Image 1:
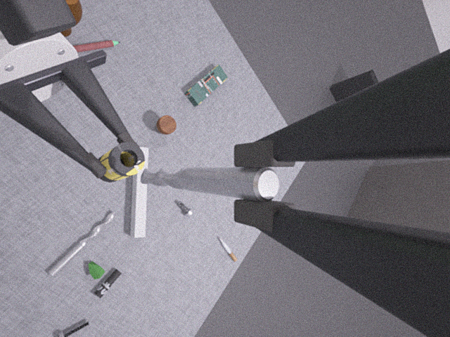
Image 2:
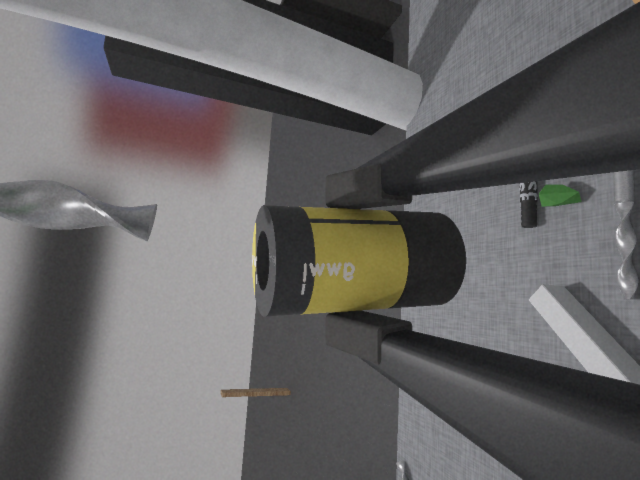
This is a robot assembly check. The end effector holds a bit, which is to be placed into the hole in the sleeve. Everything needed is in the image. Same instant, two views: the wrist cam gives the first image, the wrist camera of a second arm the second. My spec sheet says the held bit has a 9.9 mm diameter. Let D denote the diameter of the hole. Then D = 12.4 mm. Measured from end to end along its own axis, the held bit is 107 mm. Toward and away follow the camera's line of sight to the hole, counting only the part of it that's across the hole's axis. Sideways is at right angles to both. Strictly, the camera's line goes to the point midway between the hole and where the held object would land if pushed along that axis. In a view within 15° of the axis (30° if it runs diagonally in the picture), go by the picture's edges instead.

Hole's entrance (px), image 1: [129, 158]
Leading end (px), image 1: [144, 176]
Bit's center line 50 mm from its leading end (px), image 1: [180, 178]
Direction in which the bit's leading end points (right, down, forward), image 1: [-0.58, 0.00, 0.82]
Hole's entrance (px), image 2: [262, 260]
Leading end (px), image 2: [152, 222]
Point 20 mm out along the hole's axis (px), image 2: [157, 261]
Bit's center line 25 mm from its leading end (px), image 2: [17, 199]
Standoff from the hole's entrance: 21.6 mm
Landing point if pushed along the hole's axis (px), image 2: [251, 224]
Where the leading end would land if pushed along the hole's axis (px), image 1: [131, 180]

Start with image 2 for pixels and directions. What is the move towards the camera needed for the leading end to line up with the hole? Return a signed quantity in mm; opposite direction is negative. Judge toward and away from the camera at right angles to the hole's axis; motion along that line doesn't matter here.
+12.8

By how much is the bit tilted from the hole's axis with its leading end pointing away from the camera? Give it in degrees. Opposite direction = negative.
-4

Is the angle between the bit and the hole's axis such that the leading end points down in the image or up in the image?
Down

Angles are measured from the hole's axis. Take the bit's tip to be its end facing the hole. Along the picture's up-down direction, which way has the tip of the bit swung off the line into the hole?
Downward

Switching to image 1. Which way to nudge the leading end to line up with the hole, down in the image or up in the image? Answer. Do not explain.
Up

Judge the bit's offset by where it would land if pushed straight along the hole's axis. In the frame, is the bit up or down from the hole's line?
It's down from the line in the frame.

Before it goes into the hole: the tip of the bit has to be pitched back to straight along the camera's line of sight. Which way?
Toward the lens

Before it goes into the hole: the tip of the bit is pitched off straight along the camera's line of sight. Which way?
Away from the lens
